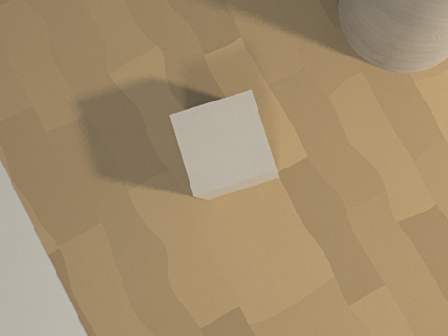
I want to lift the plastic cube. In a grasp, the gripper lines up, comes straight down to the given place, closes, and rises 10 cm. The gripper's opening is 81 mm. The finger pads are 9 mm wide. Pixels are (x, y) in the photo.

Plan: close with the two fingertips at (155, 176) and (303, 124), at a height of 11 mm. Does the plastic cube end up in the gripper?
Yes.
